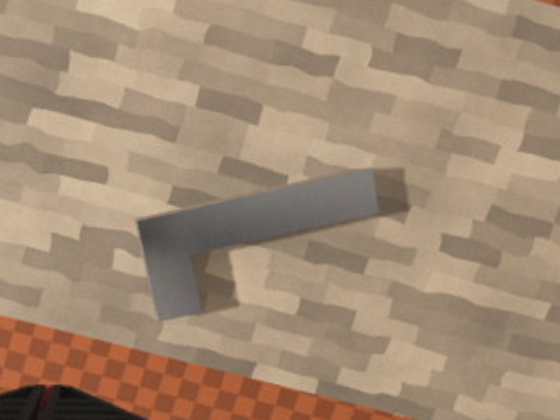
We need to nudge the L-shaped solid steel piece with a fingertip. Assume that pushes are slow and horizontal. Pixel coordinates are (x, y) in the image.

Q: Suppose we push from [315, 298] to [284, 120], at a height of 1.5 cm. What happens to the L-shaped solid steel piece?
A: It slides, and turns counterclockwise by about 45° (seen from above).
